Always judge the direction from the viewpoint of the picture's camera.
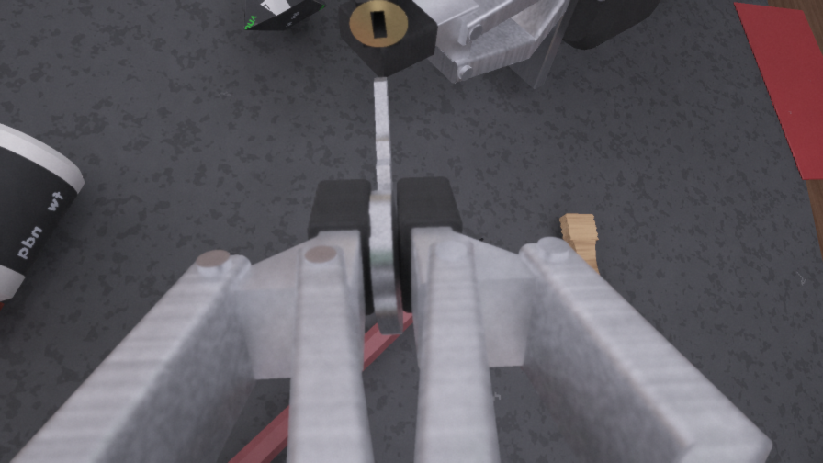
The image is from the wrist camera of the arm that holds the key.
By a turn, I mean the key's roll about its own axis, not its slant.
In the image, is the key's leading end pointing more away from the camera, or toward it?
Away
